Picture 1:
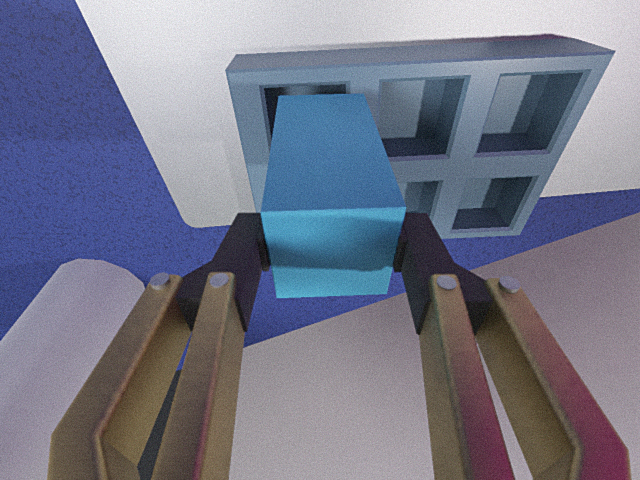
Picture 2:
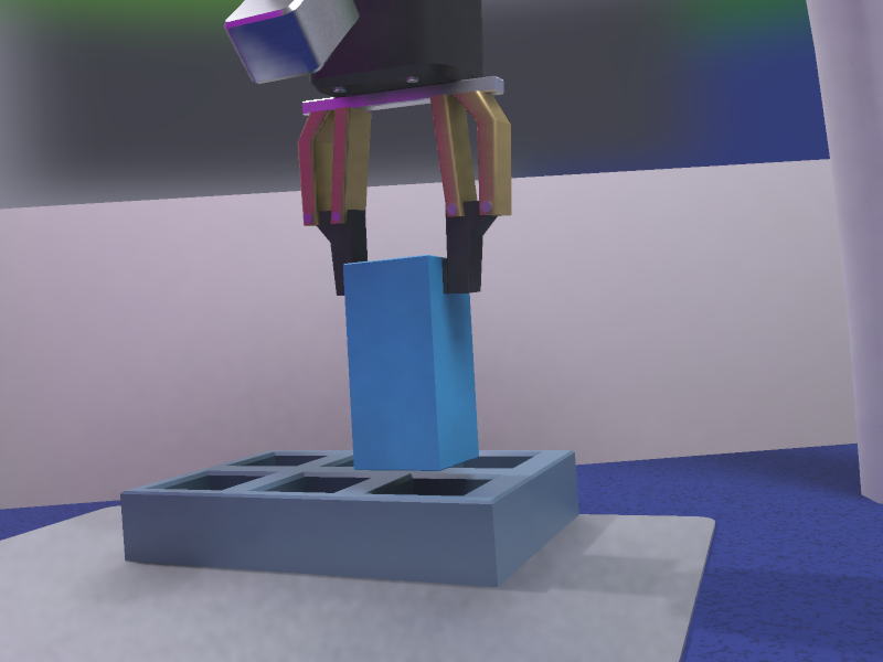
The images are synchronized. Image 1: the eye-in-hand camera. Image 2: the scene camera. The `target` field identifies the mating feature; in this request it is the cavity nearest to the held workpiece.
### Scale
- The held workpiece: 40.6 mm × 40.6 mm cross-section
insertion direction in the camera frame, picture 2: [0.07, 1.00, 0.01]
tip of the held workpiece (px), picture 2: (418, 463)
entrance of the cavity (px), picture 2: (434, 483)
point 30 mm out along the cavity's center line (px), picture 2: (429, 414)
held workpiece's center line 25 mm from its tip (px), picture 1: (323, 159)
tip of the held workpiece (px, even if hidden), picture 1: (321, 134)
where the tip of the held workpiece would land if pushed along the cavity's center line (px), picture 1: (321, 127)
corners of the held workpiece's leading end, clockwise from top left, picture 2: (355, 470), (399, 457), (477, 457), (439, 471)
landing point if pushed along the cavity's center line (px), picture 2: (419, 483)
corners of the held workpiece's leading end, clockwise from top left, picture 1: (280, 96), (362, 94), (356, 166), (287, 168)
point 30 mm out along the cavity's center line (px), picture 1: (307, 153)
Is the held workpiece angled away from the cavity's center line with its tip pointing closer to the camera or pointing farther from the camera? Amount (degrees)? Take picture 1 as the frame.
2° closer
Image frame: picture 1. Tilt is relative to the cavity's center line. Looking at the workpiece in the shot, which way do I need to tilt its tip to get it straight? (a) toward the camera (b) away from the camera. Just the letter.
b
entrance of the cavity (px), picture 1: (307, 127)
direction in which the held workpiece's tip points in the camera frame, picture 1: [-0.04, -0.70, 0.71]
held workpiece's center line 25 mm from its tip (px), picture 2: (415, 406)
